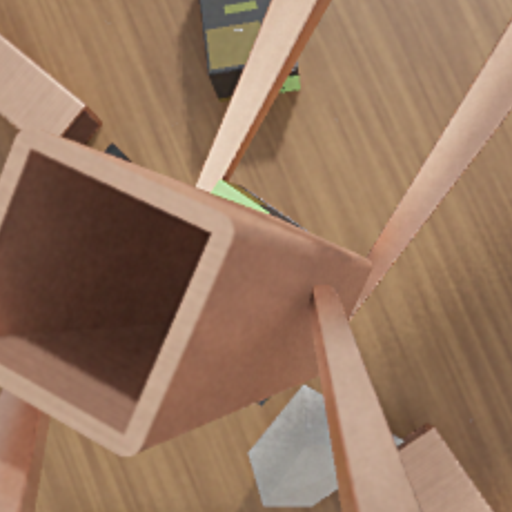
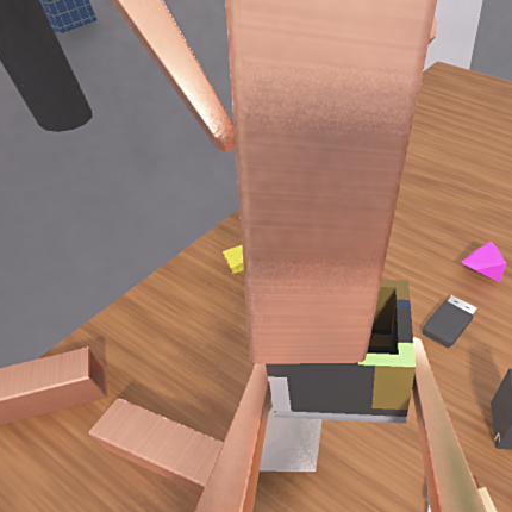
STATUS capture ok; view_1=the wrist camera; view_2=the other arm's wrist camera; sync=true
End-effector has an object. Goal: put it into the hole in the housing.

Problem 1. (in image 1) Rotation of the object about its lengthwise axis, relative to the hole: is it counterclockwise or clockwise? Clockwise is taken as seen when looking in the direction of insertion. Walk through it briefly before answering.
Across its leading end, its midline runs from (264, 351) to (316, 235)
Matched to the hole, that would run from (254, 345) to (326, 241)
So it's rolled about 10° counterclockwise
Answer: Counterclockwise
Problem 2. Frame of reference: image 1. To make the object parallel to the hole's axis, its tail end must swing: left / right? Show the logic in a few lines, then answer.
Leading end at (290, 294)
50 mm back along its center line: (220, 292)
If it were straight, that would be at (243, 310)
The difference has a component of 22.7 px left
At about 5.53 px/mm, that's 22.7 / 5.53 = 4.1 mm
Its tail end leans asin(4.1 / 50) = 5° that way, so its leading end points right
Answer: Right
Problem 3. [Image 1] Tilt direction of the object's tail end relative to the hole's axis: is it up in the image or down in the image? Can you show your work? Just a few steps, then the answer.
Leading end at (290, 294)
50 mm back along its center line: (220, 292)
If it were straight, that would be at (243, 310)
The difference has a component of 17.6 px up in the image
At about 5.67 px/mm, that's 17.6 / 5.67 = 3.1 mm
Its tail end leans asin(3.1 / 50) = 4° that way, so its leading end points down in the image
Answer: Up
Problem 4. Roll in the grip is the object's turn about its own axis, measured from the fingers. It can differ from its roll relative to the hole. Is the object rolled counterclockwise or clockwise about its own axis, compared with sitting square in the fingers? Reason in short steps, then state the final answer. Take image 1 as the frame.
Across its leading end, its midline runs from (264, 351) to (316, 235)
Square in the fingers, that would run from (290, 358) to (290, 230)
So it's rolled about 25° clockwise
Answer: Clockwise
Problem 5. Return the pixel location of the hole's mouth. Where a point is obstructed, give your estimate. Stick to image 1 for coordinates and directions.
(240, 293)
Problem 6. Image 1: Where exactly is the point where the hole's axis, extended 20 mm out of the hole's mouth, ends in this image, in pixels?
(219, 298)
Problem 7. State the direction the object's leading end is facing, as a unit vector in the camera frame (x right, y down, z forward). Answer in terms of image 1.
[0.32, -0.01, 0.95]
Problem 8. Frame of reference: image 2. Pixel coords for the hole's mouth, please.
(344, 316)
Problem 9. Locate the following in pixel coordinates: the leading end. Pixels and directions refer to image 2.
(306, 324)
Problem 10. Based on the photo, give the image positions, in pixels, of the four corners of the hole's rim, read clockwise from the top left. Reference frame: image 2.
(299, 283), (395, 287), (398, 354), (283, 349)
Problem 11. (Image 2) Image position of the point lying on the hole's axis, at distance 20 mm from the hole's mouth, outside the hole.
(344, 256)
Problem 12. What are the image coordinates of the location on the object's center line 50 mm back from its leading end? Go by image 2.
(317, 134)
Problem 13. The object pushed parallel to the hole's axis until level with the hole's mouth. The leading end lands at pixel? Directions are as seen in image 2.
(306, 330)
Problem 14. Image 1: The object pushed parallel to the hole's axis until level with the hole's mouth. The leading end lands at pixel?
(291, 293)
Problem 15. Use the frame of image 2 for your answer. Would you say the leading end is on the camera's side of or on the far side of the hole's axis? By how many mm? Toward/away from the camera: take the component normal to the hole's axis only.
Camera's side, 5.8 mm
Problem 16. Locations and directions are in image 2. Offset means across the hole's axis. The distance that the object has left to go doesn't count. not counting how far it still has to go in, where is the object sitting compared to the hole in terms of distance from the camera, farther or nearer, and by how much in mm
nearer, 5.8 mm
